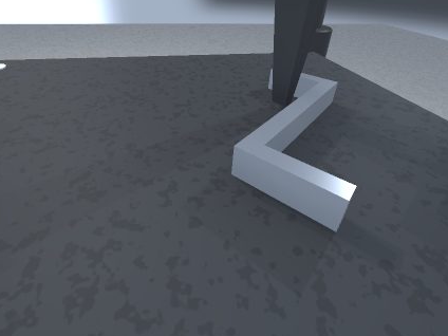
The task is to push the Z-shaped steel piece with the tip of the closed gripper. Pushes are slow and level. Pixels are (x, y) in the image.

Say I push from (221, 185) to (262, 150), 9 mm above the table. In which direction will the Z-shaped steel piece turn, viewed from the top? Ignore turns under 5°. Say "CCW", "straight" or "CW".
straight
